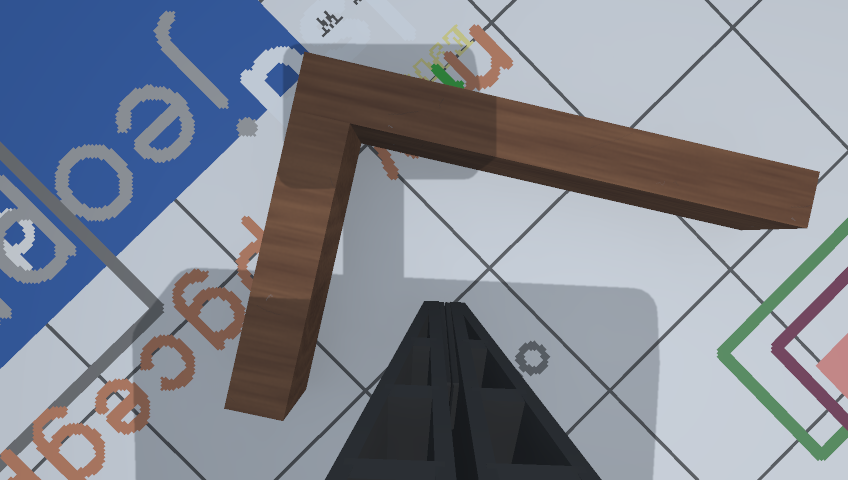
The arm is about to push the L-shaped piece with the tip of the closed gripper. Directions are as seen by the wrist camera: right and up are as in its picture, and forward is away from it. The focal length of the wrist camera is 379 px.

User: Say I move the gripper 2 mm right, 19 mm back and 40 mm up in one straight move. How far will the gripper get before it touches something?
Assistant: All the way
